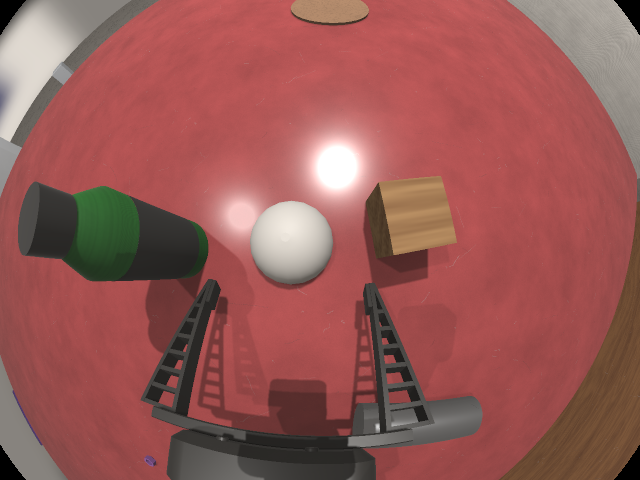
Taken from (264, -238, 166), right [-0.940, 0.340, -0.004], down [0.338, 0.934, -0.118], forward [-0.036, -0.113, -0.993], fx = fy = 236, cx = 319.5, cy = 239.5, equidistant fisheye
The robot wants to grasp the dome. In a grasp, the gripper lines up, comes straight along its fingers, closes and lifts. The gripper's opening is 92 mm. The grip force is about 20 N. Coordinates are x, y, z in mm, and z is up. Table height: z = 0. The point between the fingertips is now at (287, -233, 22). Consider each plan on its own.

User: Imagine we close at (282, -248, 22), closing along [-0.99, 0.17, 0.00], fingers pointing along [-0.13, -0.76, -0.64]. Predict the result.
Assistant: It slips out as the fingers close.

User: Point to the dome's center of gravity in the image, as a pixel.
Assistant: (289, 240)

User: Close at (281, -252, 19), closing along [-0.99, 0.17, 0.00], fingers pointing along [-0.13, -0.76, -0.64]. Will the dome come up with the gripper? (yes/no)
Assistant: no

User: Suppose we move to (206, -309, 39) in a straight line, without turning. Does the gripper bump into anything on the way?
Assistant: Yes
